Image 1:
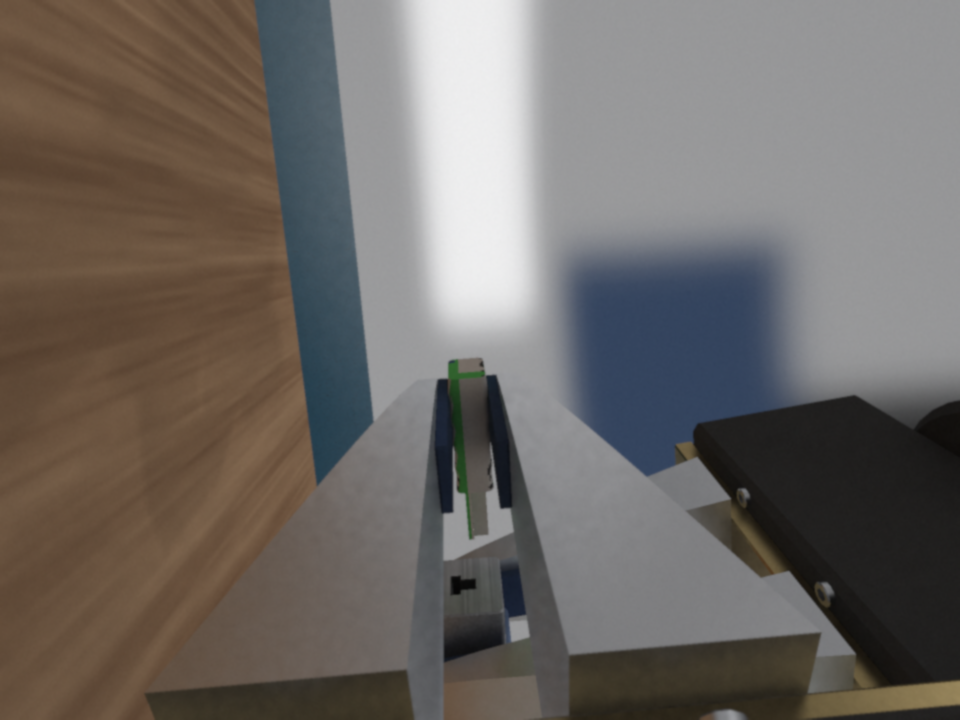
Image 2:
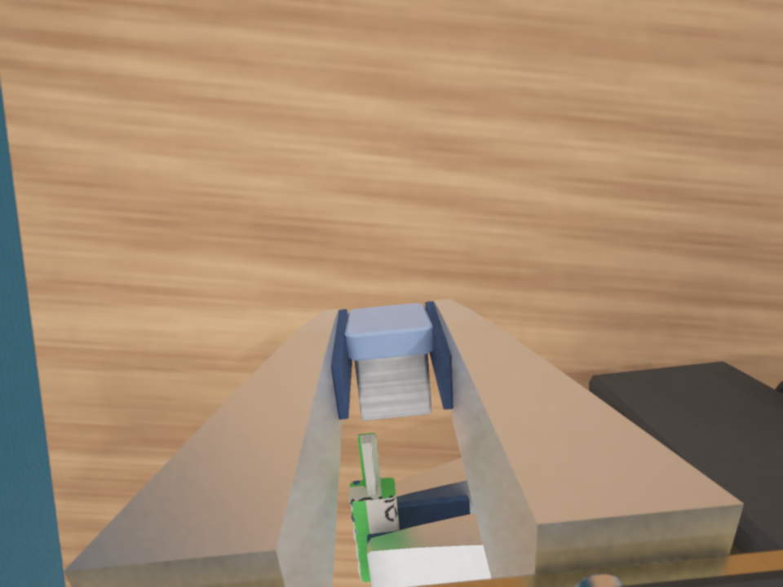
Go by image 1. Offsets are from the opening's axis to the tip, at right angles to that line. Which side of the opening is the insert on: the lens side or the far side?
the far side

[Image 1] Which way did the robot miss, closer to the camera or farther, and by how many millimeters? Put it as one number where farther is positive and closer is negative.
+8.4 mm

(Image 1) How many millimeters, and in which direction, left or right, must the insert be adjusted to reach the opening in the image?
4.7 mm, left

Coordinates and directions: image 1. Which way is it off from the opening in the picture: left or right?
Right
